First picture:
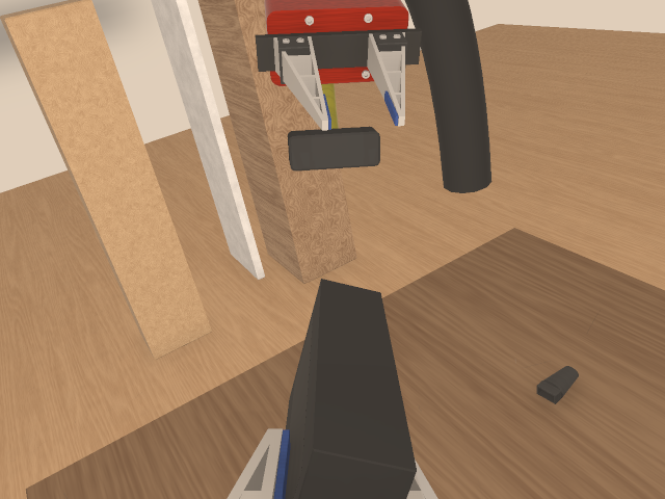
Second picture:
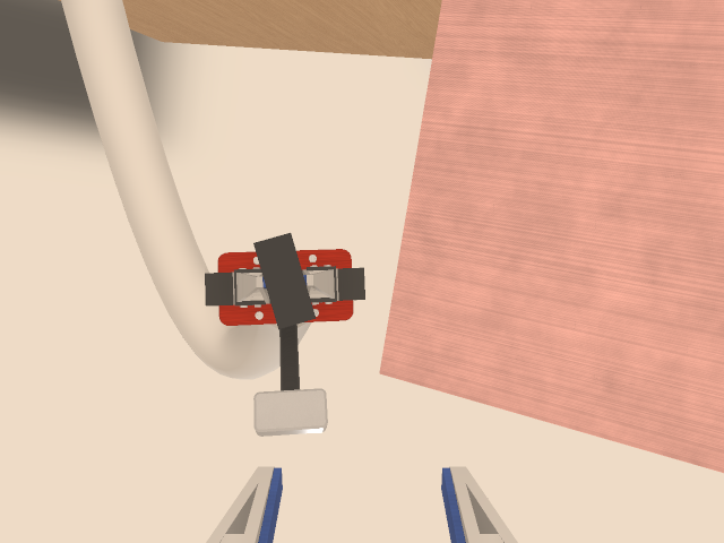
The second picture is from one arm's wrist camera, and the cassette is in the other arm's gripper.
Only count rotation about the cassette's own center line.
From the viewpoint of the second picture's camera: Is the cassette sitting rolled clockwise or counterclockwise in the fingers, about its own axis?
Counterclockwise
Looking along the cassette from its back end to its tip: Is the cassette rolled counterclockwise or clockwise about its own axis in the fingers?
Clockwise
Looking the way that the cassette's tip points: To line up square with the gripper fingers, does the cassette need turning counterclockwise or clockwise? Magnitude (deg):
14° counterclockwise
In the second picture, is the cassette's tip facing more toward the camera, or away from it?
Toward
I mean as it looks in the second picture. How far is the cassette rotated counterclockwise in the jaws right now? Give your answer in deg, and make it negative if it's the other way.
14
